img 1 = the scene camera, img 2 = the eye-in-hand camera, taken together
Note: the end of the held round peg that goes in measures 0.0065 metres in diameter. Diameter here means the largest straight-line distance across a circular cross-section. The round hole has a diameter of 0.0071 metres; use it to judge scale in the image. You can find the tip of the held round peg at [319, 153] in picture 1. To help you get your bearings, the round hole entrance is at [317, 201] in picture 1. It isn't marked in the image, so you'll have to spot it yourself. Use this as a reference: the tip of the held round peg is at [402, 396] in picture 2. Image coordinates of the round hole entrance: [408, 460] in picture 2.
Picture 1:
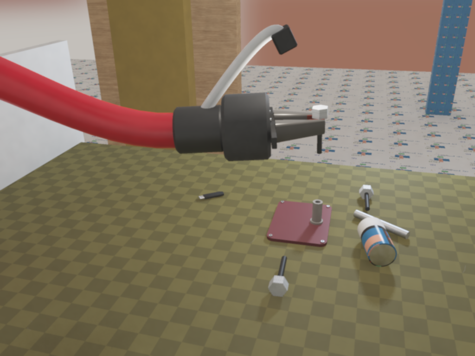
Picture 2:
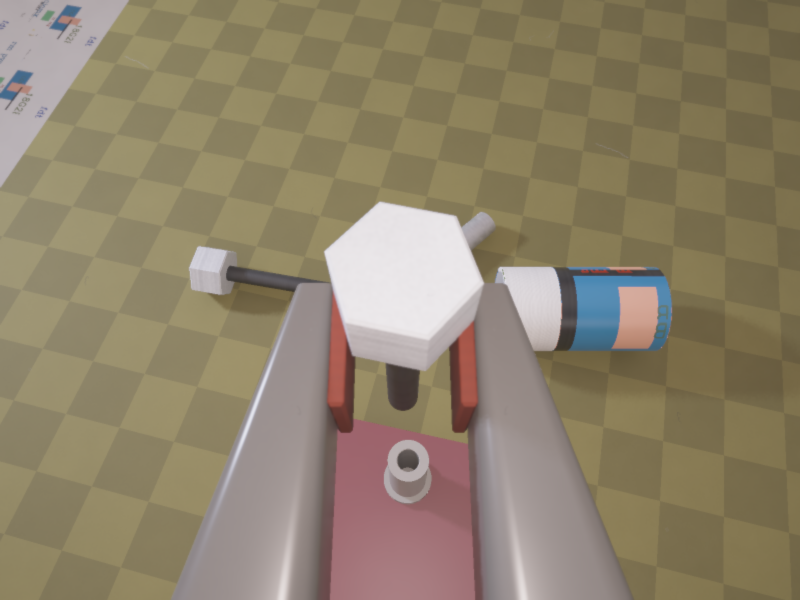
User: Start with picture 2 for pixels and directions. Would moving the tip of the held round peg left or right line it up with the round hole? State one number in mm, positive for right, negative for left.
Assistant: 1.8
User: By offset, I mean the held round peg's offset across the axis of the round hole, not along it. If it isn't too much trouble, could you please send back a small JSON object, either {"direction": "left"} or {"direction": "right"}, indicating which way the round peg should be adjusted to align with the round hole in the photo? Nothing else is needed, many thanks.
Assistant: {"direction": "right"}
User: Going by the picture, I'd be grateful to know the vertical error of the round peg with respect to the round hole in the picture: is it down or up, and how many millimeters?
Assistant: Down, 1.8 mm
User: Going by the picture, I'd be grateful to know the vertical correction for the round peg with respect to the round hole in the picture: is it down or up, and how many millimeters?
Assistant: Up, 1.8 mm
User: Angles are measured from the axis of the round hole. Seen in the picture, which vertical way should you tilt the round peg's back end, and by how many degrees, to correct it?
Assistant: Up, 2°
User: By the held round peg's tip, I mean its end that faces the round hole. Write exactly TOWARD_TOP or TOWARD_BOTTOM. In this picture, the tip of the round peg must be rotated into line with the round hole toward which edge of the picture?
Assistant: TOWARD_BOTTOM
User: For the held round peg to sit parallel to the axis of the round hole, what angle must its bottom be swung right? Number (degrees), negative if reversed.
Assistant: 0
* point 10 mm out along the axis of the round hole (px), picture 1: [318, 195]
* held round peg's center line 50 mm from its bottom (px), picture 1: [320, 115]
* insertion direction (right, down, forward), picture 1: [0.02, 0.90, 0.43]
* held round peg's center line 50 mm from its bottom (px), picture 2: [403, 299]
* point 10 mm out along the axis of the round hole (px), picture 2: [408, 452]
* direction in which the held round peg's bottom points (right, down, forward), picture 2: [0.00, 0.42, 0.91]
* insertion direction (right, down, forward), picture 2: [0.00, 0.46, 0.89]
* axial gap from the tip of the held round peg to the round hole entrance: 69.1 mm
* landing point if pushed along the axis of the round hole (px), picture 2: [402, 466]
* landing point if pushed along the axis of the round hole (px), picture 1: [316, 201]
